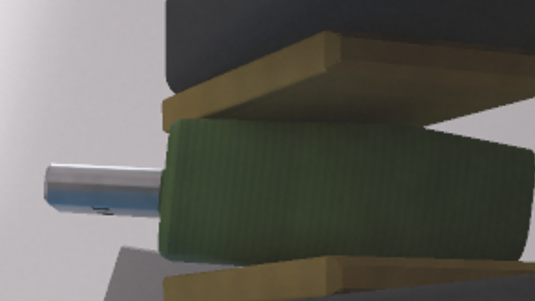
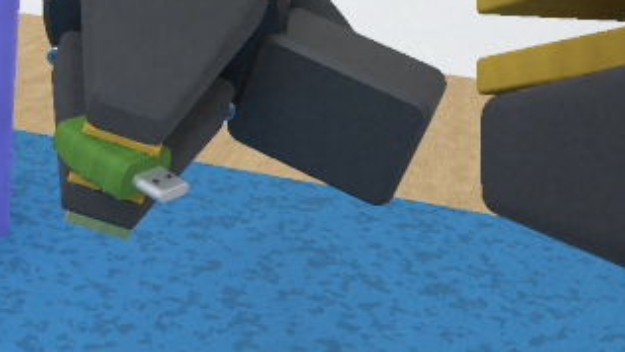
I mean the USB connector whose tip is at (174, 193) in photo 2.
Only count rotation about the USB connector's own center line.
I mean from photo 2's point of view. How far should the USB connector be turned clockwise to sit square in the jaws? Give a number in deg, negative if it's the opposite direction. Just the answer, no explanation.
-2.8
